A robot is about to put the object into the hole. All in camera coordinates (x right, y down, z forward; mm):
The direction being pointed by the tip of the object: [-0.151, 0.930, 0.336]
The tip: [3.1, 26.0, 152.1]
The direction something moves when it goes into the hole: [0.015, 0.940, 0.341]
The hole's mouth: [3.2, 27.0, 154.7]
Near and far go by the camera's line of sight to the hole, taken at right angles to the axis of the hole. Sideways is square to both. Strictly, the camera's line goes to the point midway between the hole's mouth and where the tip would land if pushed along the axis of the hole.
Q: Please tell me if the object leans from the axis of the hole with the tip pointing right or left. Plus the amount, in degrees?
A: Left, 10°
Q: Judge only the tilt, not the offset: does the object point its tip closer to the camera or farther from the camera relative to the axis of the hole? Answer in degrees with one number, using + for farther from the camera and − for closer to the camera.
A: 0
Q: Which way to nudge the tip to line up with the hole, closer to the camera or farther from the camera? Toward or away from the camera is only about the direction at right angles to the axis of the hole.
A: Farther
